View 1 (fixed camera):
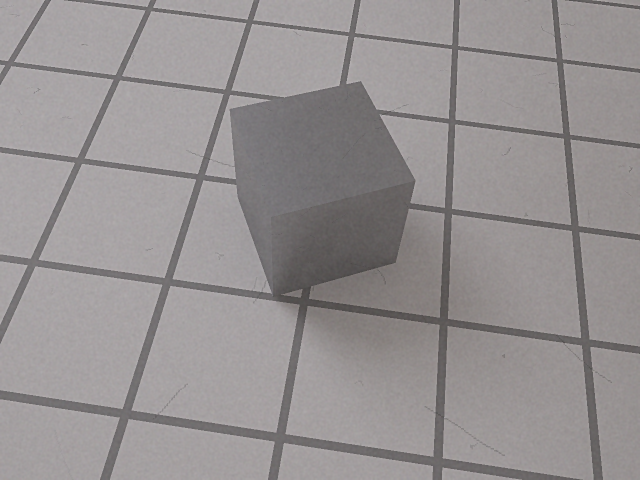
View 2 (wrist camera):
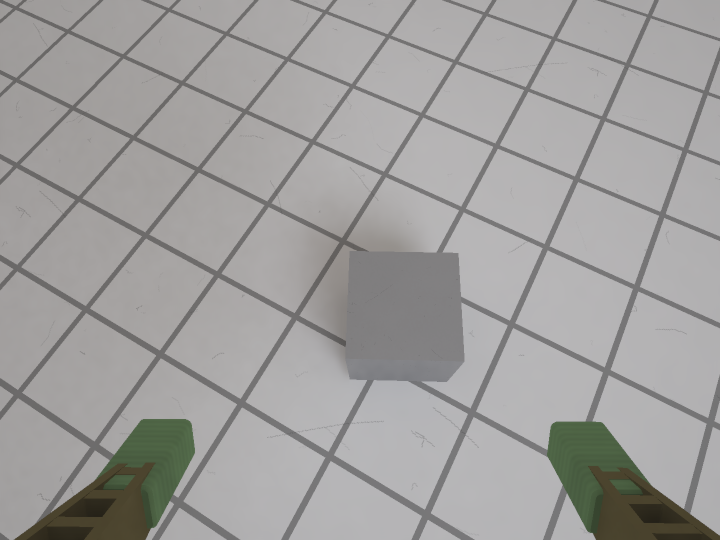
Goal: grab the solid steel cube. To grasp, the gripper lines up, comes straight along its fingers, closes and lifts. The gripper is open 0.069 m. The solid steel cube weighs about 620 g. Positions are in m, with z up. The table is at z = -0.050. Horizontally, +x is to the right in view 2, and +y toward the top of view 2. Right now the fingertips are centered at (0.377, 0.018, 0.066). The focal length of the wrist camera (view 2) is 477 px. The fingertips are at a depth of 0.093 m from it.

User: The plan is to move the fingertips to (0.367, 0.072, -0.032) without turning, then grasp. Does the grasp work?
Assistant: No.

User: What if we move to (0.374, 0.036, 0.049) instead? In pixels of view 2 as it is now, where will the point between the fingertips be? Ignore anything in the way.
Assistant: (357, 364)

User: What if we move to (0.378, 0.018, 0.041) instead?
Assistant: (374, 444)
